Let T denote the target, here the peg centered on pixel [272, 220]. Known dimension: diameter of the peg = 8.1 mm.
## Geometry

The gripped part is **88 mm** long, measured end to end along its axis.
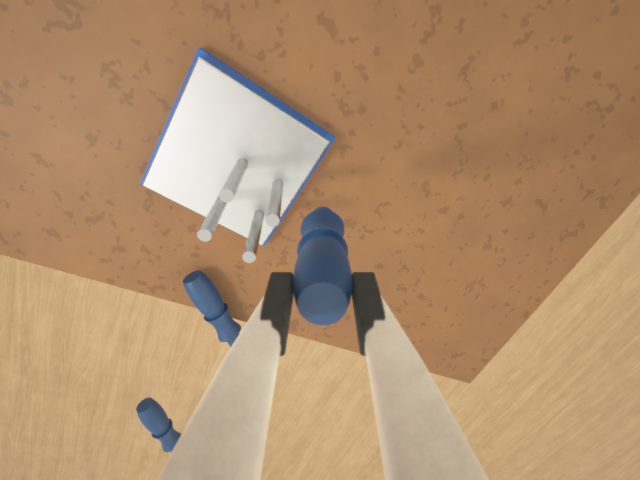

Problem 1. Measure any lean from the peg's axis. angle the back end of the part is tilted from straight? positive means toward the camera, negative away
+5°
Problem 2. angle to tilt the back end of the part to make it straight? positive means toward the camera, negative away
-5°
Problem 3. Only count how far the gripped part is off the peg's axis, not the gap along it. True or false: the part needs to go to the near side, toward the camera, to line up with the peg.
False
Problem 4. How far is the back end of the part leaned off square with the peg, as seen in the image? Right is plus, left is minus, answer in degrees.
-4°
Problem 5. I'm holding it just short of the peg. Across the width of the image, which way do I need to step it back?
To the left.
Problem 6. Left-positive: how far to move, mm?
28.8 mm
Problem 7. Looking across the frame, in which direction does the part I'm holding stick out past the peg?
To the right.
